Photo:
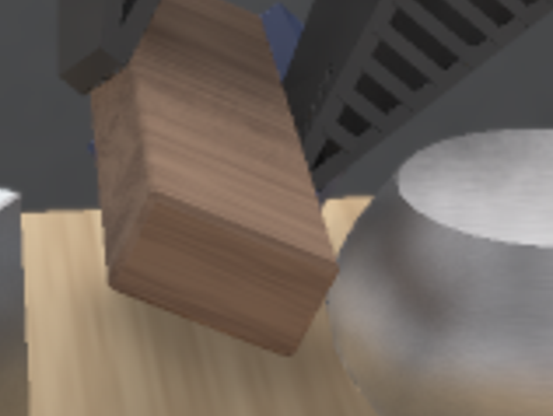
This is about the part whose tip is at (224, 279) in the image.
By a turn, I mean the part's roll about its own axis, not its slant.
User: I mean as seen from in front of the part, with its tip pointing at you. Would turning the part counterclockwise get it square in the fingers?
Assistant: no
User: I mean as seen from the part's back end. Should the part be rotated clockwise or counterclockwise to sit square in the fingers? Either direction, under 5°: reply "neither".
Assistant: counterclockwise
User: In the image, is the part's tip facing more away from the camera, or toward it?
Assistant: toward
